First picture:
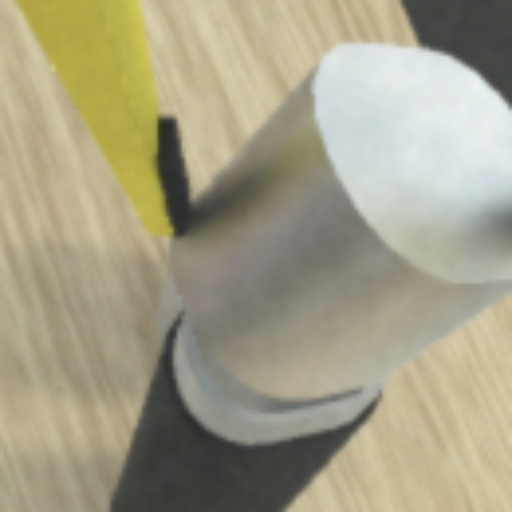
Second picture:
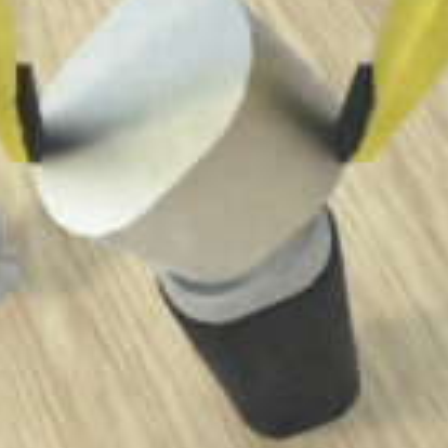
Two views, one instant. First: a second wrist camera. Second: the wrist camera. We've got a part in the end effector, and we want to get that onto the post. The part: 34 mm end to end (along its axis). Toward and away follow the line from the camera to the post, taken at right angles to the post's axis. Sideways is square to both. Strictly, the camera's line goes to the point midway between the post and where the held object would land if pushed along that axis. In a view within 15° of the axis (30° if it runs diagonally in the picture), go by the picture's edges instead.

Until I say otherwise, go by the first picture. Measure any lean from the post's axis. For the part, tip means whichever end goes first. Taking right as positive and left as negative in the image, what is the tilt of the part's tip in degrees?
-15°
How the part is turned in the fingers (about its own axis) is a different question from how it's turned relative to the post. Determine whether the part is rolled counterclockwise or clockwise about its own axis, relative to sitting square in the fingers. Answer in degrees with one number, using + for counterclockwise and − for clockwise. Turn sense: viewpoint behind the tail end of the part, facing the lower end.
30
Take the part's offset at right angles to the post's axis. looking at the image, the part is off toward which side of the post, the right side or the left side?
the left side
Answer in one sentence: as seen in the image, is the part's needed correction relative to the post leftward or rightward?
Its needed correction is rightward.
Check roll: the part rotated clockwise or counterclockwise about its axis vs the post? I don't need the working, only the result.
Counterclockwise
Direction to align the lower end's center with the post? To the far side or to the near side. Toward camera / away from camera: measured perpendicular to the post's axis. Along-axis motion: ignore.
Far side
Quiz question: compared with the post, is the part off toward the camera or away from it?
Toward it
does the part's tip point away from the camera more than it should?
no
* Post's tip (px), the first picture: [292, 340]
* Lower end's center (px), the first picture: [293, 294]
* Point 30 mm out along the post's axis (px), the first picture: [346, 249]
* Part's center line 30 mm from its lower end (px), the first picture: [428, 179]
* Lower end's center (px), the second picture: [242, 175]
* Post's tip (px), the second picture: [235, 231]
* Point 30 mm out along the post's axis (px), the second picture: [204, 151]
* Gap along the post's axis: 18.1 mm
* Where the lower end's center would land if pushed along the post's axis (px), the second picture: [257, 221]
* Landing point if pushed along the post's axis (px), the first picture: [265, 344]
